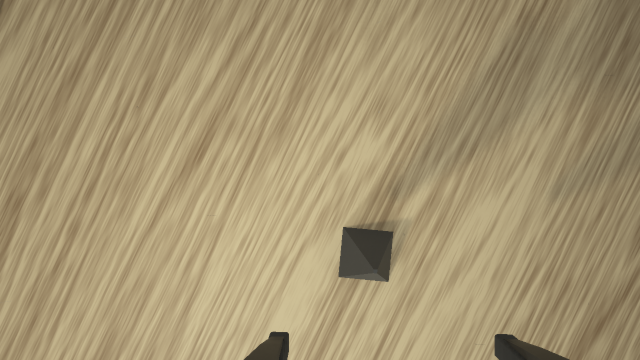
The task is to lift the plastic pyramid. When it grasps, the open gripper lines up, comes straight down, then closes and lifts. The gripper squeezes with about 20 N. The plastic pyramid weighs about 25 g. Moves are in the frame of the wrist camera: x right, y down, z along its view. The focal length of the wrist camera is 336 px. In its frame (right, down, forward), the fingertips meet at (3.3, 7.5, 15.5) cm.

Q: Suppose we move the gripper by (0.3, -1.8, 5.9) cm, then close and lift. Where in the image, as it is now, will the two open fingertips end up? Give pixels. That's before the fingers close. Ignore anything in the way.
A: (302, 269) and (450, 270)

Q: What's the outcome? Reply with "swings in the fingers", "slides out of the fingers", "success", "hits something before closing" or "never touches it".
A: never touches it
